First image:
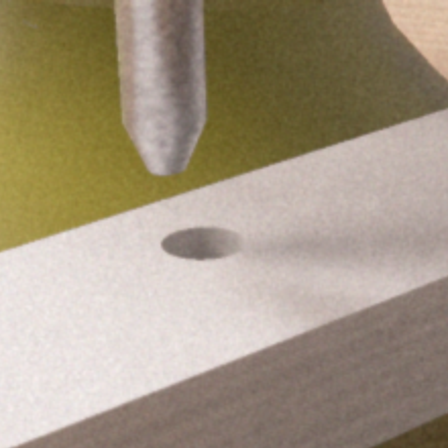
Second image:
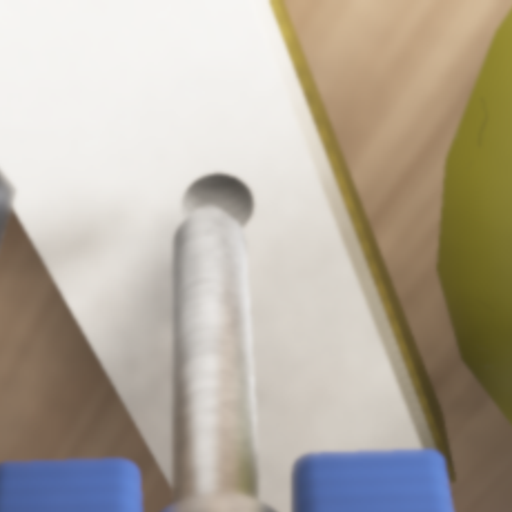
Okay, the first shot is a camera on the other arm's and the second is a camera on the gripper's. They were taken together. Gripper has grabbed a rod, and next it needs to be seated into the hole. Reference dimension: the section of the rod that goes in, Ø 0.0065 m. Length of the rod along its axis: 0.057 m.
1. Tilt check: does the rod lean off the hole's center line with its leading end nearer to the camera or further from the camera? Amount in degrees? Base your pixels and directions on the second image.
further, 1°

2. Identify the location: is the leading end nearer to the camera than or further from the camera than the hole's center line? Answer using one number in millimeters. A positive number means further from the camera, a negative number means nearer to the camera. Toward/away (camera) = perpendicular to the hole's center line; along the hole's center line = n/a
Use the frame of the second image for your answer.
-3

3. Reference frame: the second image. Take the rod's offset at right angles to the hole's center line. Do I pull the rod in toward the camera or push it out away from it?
Push it out away from the camera, 3 mm.

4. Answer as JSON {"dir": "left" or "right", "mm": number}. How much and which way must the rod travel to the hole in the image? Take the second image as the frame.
{"dir": "right", "mm": 1}

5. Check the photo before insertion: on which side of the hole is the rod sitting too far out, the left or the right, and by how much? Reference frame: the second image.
The left, 1 mm

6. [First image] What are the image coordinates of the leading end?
(166, 167)

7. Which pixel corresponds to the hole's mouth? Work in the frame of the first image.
(203, 243)

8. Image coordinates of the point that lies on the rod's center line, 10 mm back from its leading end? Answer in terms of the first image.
(160, 39)

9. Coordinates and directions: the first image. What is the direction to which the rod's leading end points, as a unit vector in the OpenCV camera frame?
[0.05, 0.81, 0.59]

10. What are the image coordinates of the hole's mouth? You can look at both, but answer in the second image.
(217, 205)

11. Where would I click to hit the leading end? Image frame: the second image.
(208, 219)

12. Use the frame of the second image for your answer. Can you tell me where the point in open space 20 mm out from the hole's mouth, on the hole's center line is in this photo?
(225, 335)

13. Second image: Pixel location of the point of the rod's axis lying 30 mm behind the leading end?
(214, 432)

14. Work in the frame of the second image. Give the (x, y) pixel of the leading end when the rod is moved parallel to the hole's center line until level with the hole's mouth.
(206, 176)

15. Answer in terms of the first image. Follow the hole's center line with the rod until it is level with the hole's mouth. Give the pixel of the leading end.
(169, 253)

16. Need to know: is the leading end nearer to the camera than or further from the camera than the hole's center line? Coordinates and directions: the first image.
nearer
